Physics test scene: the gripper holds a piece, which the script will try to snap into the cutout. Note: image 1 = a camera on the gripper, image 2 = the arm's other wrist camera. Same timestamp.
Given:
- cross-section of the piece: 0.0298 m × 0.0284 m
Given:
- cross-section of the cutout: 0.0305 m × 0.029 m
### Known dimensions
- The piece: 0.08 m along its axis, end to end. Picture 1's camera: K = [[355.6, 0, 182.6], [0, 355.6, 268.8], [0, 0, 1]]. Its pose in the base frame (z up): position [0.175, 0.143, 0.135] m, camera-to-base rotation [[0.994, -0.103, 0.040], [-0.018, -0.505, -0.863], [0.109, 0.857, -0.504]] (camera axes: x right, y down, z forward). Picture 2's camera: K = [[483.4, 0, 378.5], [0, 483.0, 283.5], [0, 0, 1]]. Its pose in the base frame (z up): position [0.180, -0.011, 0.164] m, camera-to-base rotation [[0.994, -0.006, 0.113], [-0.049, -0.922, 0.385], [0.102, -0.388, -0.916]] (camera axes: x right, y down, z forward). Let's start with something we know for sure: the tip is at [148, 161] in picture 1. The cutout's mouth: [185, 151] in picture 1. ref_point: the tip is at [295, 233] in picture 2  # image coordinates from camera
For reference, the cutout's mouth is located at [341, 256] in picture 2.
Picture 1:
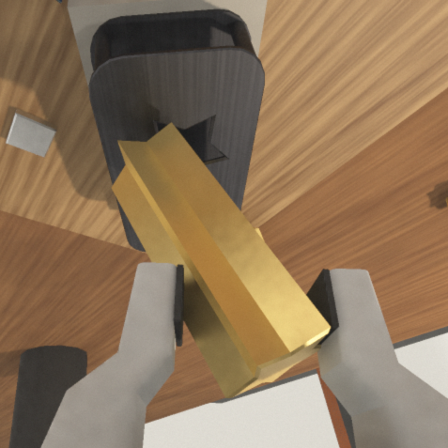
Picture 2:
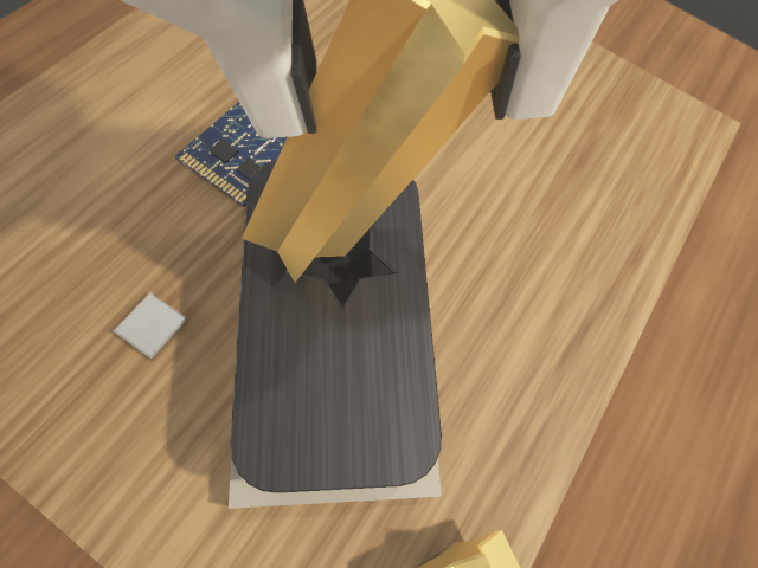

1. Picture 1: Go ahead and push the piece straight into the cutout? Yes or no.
No. Swing the piece's rear end 20° left, pivoting on its tip. Shift the piece 13 mm right and 4 mm away from the camera. Then slide it straight in.
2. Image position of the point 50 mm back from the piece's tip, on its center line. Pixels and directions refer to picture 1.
[221, 271]
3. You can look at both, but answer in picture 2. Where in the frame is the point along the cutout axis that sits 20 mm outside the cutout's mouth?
[344, 222]
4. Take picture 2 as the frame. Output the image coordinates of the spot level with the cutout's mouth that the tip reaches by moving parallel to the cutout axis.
[296, 245]
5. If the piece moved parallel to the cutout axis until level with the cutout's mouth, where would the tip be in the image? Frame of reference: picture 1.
[147, 147]
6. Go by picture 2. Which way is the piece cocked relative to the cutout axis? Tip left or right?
Left
